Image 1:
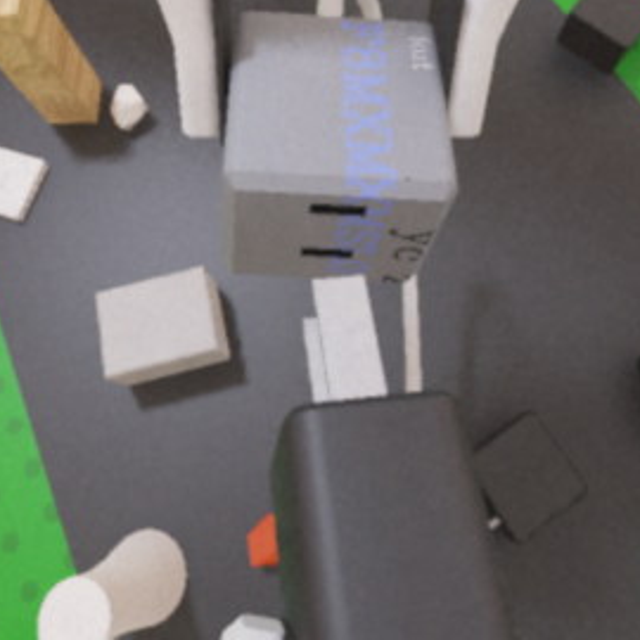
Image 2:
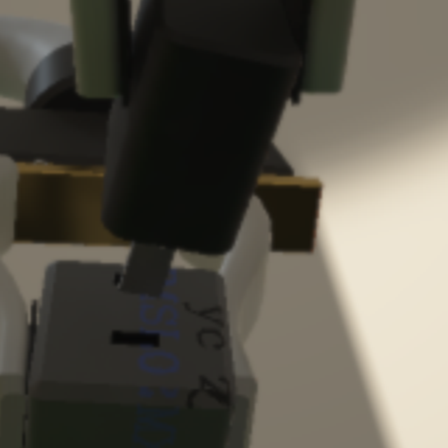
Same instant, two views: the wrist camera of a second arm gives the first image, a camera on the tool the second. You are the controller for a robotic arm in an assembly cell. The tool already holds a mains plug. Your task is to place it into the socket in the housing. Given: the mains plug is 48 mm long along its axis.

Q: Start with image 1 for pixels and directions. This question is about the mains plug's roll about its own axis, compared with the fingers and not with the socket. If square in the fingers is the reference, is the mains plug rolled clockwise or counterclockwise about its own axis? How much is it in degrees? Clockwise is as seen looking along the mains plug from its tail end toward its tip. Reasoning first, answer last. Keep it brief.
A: Across its tip, its midline runs from (307, 300) to (354, 295)
Square in the fingers, that would run from (307, 300) to (354, 295)
So it's rolled about 0°
=> 0°

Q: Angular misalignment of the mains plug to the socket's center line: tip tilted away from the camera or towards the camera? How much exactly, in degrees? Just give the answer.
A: 1° towards

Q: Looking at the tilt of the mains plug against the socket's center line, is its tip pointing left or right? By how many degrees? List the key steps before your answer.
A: Tip at (330, 298)
30 mm back along its center line: (376, 575)
If it were straight, that would be at (336, 577)
The difference has a component of 39.8 px right
At about 9.63 px/mm, that's 39.8 / 9.63 = 4.1 mm
Its tail end leans asin(4.1 / 30) = 8° that way, so its tip points left
=> 8° left

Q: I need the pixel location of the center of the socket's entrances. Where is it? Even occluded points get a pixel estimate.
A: (332, 232)

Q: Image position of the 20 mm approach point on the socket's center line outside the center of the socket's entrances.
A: (335, 383)

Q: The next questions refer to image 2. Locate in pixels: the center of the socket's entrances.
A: (136, 308)

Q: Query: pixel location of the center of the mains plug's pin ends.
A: (139, 263)

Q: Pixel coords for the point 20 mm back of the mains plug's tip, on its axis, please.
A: (171, 160)

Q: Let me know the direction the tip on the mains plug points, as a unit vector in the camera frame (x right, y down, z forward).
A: [-0.26, 0.86, 0.43]

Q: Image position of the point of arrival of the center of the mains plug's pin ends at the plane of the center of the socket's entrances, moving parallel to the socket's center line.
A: (133, 308)

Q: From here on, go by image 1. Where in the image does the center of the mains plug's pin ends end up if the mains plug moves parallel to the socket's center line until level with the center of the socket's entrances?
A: (329, 232)
